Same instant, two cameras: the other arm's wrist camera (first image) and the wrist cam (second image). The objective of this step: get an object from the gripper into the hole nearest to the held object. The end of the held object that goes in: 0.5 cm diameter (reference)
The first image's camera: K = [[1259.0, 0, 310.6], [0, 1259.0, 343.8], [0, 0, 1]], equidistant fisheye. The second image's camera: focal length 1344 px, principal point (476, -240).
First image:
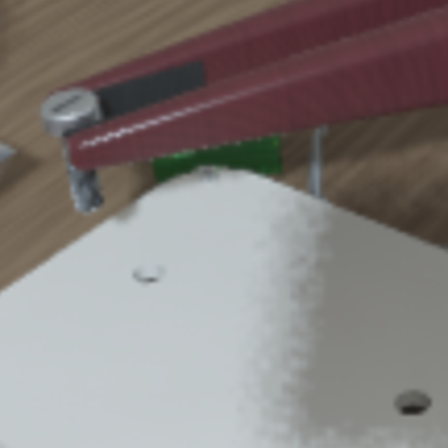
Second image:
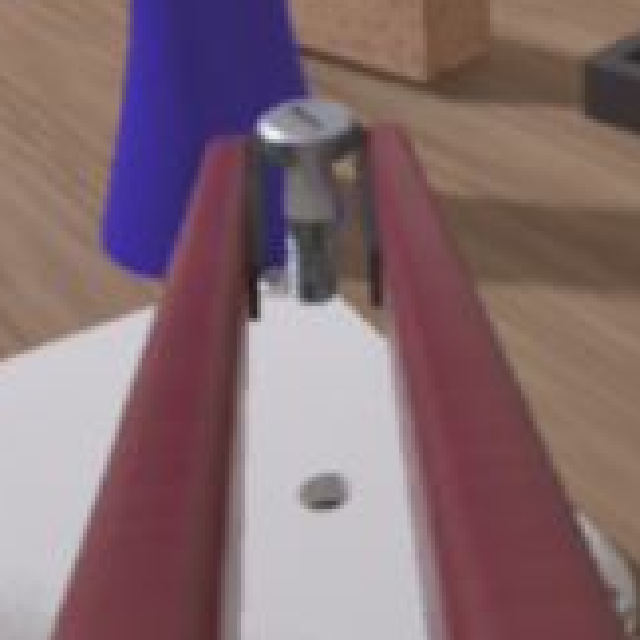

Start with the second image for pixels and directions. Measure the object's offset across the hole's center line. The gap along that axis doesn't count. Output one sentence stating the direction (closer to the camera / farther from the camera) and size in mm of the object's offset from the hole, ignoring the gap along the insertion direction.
The object is 7 mm farther from the camera.

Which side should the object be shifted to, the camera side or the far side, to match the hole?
The camera side, 7 mm.
